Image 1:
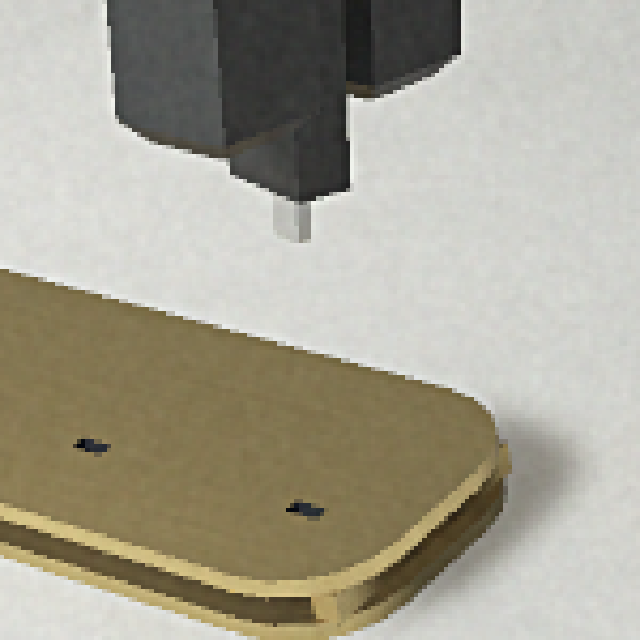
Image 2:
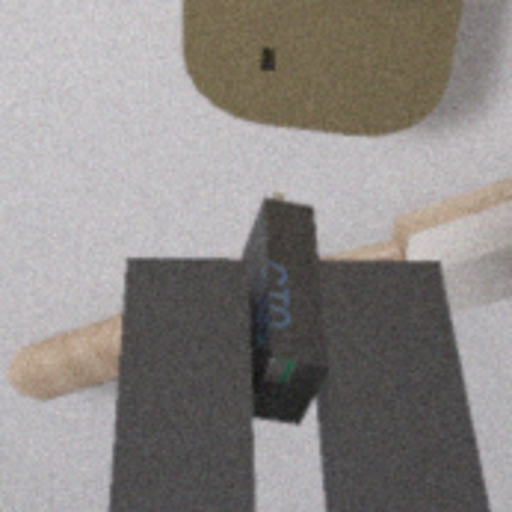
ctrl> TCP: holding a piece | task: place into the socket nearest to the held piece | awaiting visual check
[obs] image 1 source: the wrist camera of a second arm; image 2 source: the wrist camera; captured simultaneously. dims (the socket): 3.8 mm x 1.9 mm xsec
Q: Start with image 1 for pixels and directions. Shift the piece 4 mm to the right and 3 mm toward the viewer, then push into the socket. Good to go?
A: No. That move goes the wrong way. Swing the piece's rear end 8° to the left and 7° toward the viewer, pivoting on its tip. Roll it 13° anticlockwise, as seen from its rear end. Shift the piece 4 mm to the left and 3 mm toward the viewer. Then push it straight in.
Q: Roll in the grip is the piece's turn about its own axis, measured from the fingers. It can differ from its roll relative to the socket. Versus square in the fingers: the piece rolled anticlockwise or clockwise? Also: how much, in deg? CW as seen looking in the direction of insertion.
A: Unclear from this view: probably between 35° clockwise and 5° clockwise. I'd look again from closer, or from another side.
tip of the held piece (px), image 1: x=293, y=237
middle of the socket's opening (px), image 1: x=306, y=510
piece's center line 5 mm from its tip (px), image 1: x=290, y=182
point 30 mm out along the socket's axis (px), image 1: x=243, y=222
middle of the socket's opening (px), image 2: x=268, y=59
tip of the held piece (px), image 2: x=274, y=201
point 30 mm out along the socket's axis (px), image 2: x=228, y=210
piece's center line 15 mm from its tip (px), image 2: x=280, y=297
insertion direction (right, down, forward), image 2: [0.22, -0.65, 0.73]
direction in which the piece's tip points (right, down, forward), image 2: [0.03, -0.67, 0.74]
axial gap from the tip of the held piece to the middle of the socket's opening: 26 mm
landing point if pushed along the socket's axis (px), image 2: x=303, y=69
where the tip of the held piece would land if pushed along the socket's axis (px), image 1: x=344, y=486
